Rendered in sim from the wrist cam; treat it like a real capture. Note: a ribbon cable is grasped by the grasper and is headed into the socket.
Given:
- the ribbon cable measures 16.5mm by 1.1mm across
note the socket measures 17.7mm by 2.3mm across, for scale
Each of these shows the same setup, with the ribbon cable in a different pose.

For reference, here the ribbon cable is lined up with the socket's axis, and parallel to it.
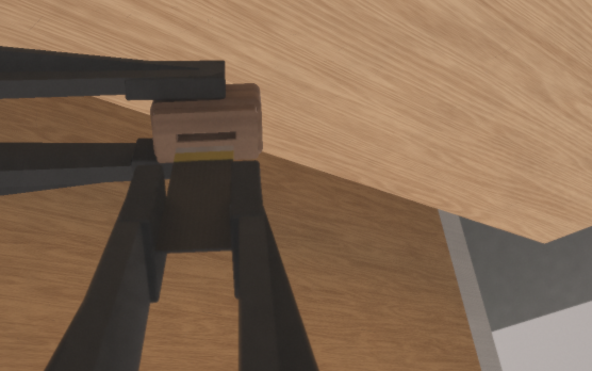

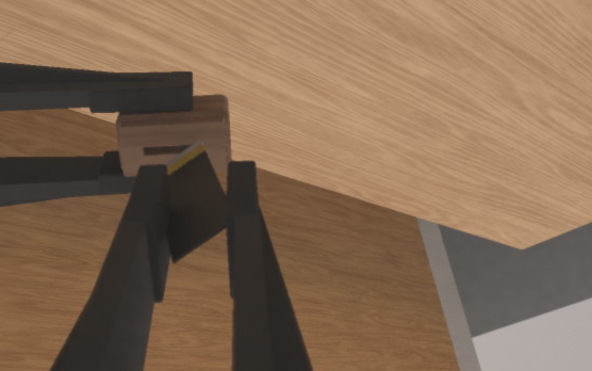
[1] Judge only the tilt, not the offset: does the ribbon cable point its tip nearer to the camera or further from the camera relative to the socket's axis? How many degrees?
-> 5 degrees further
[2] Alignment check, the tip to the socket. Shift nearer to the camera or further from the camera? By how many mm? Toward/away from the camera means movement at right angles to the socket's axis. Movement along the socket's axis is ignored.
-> 0.6 mm nearer
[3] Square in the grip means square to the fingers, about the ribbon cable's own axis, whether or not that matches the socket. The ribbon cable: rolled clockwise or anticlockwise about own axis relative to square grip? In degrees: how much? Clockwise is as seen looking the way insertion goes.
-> 31 degrees anticlockwise
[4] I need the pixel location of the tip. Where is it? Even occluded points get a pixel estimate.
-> (178, 157)
